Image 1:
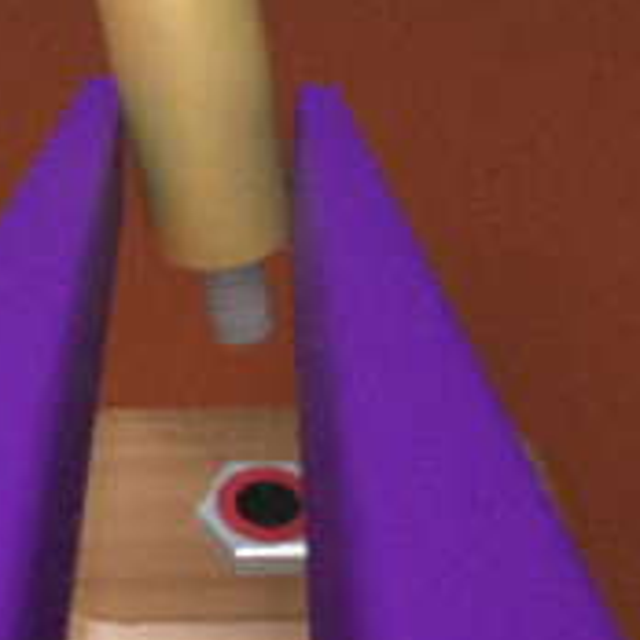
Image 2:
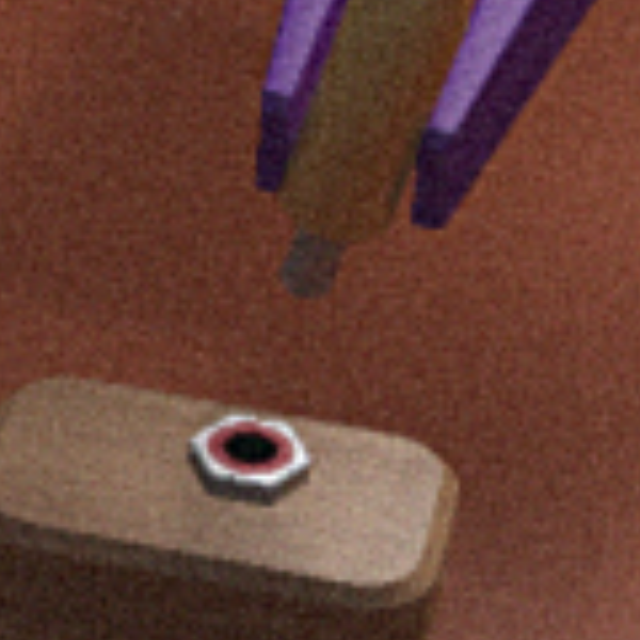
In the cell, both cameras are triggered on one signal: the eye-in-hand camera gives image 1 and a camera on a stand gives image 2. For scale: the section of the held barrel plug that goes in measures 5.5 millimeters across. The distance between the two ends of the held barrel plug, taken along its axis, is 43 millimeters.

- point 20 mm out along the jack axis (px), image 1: (279, 332)
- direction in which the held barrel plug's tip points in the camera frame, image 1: [0.19, 0.87, 0.45]
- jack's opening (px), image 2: (250, 448)

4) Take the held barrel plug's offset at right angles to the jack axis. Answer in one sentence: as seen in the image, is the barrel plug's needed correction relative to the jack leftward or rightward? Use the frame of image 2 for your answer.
Its needed correction is leftward.

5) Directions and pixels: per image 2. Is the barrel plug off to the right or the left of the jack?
It's off to the right.
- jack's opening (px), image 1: (267, 504)

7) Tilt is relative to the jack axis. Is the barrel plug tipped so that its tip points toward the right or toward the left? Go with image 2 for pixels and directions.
Its tip points toward the left.

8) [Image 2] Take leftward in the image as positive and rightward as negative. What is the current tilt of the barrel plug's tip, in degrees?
11.0°
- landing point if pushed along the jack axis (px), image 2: (281, 449)
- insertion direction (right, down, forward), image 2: [-0.04, 0.76, 0.64]
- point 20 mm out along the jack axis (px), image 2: (270, 291)
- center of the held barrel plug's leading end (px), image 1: (244, 332)
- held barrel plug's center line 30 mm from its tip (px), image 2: (390, 58)
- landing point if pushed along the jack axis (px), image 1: (234, 511)

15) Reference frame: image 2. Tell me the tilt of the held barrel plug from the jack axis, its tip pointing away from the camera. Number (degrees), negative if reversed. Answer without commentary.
3.5
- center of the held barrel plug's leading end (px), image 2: (302, 286)

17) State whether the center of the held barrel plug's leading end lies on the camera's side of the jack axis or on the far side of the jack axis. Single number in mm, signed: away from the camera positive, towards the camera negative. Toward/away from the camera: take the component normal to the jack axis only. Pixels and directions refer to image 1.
-1.2

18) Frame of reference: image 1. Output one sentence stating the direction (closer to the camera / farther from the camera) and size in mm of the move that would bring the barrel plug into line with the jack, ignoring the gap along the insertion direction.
Move it 1.2 mm farther from the camera.

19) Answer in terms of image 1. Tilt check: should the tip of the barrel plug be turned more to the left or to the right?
left
